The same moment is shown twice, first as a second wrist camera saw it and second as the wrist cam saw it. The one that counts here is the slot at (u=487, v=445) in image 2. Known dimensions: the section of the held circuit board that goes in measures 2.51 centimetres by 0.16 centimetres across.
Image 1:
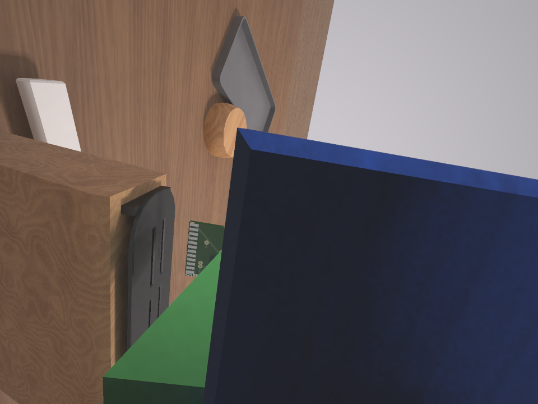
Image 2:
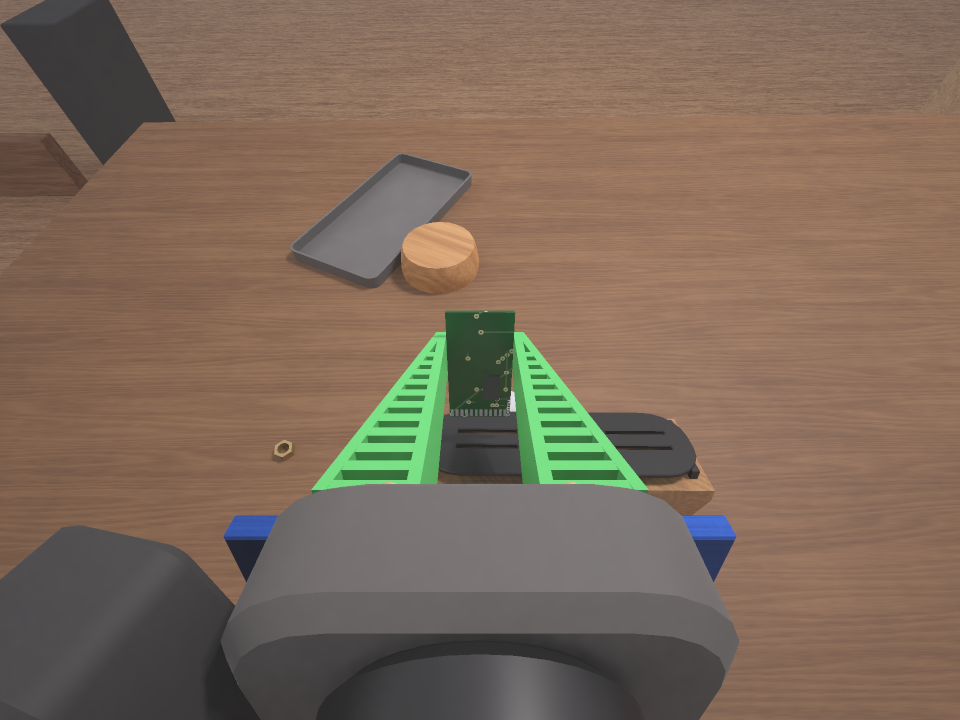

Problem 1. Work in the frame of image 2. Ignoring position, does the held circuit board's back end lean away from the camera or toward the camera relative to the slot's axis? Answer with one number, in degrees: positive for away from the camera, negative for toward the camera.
-2

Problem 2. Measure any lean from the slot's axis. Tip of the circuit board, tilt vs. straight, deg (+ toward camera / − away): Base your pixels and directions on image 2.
-2°

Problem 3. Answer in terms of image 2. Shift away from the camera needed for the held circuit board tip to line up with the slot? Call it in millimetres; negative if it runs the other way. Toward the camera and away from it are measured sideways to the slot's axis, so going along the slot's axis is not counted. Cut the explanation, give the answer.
-6

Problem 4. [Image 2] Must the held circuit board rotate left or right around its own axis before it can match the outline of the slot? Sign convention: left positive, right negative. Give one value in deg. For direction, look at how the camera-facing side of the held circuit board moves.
1

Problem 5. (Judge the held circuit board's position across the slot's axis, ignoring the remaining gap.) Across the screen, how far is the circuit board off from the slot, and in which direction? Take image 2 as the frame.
3 mm to the left

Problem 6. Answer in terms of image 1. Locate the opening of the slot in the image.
(153, 258)

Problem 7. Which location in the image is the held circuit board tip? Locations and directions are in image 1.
(187, 248)

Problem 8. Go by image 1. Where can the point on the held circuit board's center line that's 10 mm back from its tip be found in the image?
(210, 252)

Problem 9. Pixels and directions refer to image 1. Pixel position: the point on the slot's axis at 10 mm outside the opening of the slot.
(178, 261)

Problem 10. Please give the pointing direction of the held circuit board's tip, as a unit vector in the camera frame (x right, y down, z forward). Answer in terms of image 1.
[-0.99, -0.17, -0.03]

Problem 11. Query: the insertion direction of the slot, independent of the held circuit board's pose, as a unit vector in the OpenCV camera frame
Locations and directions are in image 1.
[-0.99, -0.15, -0.06]

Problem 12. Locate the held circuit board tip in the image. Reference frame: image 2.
(479, 415)

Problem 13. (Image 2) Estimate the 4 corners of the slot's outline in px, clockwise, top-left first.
(456, 443), (517, 444), (517, 447), (456, 447)

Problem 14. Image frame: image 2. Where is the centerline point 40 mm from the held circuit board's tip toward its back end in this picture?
(480, 333)

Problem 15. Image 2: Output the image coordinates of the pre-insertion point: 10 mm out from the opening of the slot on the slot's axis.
(487, 427)

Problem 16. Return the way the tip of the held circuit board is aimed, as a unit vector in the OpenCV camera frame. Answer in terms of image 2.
[0.00, 0.83, 0.56]

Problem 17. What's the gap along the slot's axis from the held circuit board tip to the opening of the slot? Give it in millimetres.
12 mm

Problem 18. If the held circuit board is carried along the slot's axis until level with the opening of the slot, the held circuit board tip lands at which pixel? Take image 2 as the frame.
(479, 436)

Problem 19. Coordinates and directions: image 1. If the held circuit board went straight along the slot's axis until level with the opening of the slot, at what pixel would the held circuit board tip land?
(159, 244)

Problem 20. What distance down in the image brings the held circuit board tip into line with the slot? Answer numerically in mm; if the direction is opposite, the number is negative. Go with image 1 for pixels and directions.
6

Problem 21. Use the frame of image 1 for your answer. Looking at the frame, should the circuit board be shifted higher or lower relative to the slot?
Lower

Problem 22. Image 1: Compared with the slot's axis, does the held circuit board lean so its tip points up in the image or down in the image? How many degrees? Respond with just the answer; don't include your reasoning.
Up, 1°

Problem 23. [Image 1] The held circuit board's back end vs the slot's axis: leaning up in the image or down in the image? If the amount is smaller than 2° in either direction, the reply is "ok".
ok
